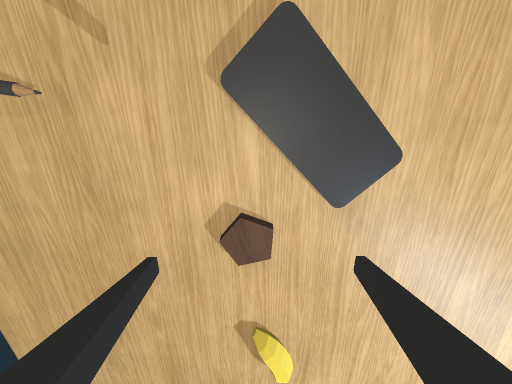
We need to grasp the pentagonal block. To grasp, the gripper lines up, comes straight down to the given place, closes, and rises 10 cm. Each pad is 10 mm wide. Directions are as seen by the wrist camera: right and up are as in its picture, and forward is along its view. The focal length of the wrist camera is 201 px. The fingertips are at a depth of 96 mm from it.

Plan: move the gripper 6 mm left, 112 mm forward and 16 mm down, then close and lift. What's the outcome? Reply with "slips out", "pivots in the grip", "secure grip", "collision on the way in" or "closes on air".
secure grip

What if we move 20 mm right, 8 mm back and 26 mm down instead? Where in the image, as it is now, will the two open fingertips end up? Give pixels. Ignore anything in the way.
(194, 329) and (407, 328)

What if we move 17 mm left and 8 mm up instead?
(123, 247) and (319, 246)

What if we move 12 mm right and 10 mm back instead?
(173, 271) and (393, 271)
